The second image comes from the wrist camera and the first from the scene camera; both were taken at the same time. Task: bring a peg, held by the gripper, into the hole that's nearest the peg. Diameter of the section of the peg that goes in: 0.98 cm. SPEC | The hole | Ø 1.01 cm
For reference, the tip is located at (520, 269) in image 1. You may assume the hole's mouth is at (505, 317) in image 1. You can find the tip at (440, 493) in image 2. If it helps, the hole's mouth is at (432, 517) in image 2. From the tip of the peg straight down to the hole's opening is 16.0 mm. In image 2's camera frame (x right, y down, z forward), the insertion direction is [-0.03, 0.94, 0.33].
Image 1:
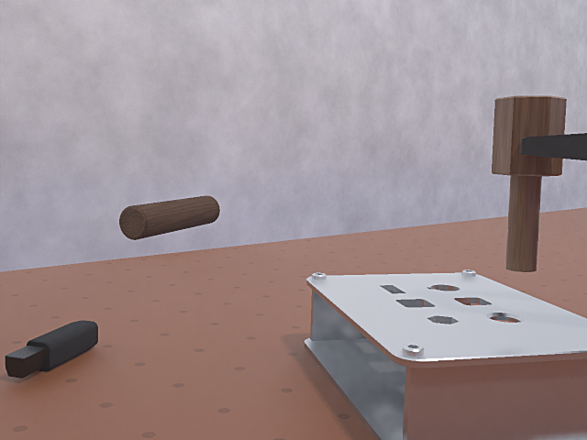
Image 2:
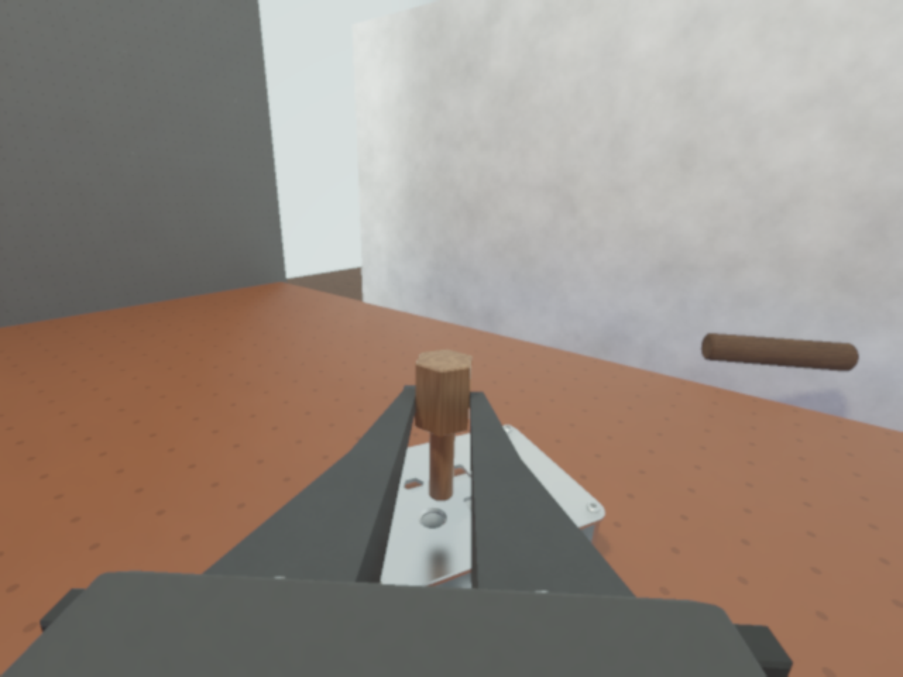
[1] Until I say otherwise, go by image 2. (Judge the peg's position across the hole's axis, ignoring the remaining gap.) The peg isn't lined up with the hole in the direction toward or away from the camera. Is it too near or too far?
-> Too near
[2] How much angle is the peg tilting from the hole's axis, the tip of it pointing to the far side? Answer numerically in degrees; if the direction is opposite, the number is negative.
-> -1
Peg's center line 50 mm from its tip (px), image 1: (529, 117)
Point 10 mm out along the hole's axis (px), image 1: (507, 287)
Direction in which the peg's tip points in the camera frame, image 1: [-0.01, 0.99, 0.12]
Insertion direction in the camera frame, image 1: [-0.03, 0.99, 0.12]
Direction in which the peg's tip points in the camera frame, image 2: [-0.03, 0.95, 0.31]
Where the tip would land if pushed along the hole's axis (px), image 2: (439, 525)
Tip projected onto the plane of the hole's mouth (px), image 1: (517, 316)
